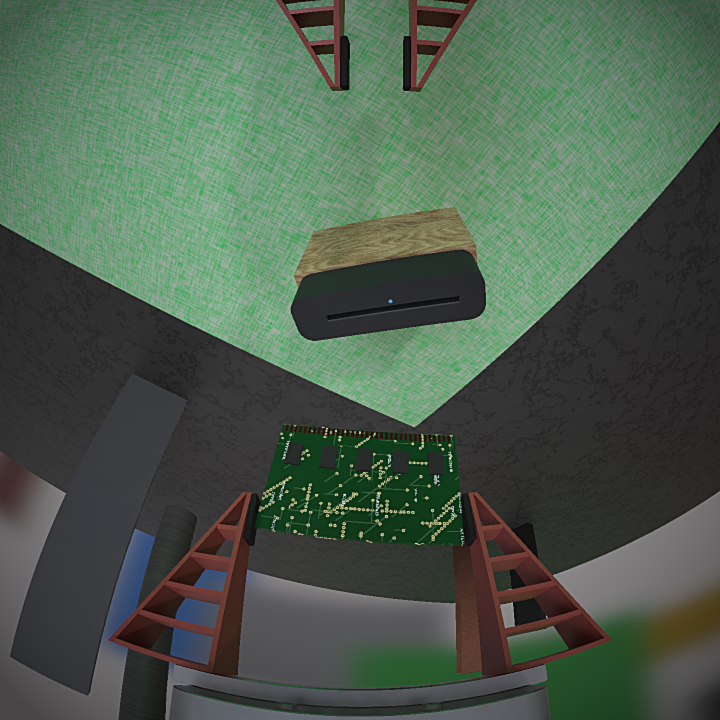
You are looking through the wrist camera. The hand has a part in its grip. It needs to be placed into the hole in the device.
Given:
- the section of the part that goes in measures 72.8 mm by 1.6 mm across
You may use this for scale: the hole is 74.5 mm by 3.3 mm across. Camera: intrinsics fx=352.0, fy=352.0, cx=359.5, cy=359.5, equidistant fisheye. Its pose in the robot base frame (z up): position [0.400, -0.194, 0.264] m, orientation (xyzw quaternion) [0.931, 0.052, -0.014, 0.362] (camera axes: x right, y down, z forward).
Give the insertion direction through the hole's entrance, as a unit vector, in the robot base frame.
[0.00, 0.00, -1.00]

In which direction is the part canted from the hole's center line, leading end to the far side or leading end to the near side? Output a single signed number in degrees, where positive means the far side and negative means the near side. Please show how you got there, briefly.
Leading end at (368, 431)
30 mm back along its center line: (362, 495)
If it were straight, that would be at (364, 496)
The difference has a component of 1.2 px to the near side
At about 1.15 px/mm, that's 1.2 / 1.15 = 1.0 mm
Its back end leans asin(1.0 / 30) = 2° that way, so its leading end points to the far side
=> 2

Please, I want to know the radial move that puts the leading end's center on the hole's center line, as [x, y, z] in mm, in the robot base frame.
[8.4, 12.4, 0.0]

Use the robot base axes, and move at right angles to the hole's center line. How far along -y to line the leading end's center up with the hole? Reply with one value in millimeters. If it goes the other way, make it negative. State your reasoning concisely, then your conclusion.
Move right ≈ 9.7 mm, along [0.99, 0.11, 0.00]
Move to the far side ≈ -11.4 mm, along [0.11, -0.99, 0.00]
y: 9.7 × 0.11 + -11.4 × -0.99 = 12.4 mm
=> -12.4

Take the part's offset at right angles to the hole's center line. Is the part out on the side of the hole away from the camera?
Yes

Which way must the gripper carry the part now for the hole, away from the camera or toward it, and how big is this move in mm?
Toward the camera, 11.4 mm.

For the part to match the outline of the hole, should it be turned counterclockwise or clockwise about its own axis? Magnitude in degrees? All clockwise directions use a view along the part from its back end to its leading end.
13 degrees counterclockwise

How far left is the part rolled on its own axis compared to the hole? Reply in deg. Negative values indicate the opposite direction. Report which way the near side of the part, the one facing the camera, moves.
-13

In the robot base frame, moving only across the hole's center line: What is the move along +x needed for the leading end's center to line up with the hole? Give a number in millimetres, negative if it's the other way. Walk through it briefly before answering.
Move right ≈ 9.7 mm, along [0.99, 0.11, 0.00]
Move to the far side ≈ -11.4 mm, along [0.11, -0.99, 0.00]
x: 9.7 × 0.99 + -11.4 × 0.11 = 8.3 mm
=> 8.3

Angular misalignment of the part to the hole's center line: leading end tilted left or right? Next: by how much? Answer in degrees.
1 degree right

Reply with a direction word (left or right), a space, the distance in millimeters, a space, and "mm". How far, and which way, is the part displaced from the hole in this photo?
left 9.7 mm

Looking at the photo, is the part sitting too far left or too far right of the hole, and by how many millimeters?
Too far left, 9.7 mm

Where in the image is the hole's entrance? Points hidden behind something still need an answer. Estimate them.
(392, 308)

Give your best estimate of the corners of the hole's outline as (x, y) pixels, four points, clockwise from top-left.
(326, 316), (458, 296), (459, 301), (328, 320)

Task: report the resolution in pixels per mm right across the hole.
1.8

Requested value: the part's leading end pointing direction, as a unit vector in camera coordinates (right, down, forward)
[0.09, -0.65, 0.76]

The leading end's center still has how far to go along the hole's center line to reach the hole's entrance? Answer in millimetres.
74.4 mm

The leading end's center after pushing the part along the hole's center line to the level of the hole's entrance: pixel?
(374, 324)

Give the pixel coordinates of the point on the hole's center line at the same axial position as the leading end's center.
(392, 415)
